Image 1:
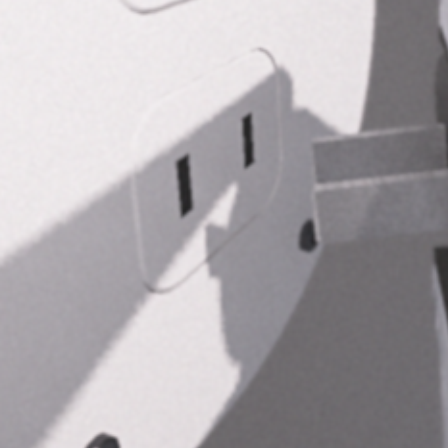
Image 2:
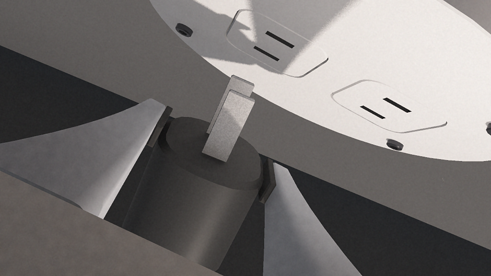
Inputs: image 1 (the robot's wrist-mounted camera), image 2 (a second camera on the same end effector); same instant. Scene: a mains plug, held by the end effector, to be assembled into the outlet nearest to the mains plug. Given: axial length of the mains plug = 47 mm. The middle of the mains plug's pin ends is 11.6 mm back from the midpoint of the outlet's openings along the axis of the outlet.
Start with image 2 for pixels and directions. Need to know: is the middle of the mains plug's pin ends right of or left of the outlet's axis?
left
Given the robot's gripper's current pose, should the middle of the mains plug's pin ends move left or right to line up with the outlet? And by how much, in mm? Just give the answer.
right, 2.1 mm
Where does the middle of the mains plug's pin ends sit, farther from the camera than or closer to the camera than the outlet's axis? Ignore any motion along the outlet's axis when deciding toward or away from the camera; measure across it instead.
farther
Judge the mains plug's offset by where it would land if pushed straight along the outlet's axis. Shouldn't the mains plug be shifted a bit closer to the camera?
Yes
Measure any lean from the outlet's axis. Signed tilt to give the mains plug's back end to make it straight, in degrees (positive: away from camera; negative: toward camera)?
-29.8°
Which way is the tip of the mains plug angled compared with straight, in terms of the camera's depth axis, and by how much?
Toward the camera, 29.8°
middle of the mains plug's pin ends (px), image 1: x=312, y=187
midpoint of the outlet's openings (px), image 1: x=218, y=161
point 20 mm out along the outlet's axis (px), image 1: x=372, y=196
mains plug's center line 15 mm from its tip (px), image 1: x=440, y=172
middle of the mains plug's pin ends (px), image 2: x=243, y=86
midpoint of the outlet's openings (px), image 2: x=272, y=47
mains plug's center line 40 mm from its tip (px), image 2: x=182, y=217
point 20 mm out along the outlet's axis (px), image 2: x=236, y=120
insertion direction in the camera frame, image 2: [0.44, -0.89, 0.16]
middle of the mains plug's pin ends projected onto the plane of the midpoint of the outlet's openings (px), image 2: x=263, y=45
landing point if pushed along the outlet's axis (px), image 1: x=229, y=168
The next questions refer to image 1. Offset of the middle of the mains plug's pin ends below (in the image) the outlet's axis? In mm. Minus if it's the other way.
0.5
